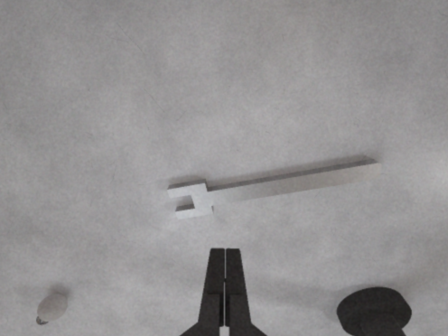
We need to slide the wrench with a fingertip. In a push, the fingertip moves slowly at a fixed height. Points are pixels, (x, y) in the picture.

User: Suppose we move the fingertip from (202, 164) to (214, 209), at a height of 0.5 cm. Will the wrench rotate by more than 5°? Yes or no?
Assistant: Yes
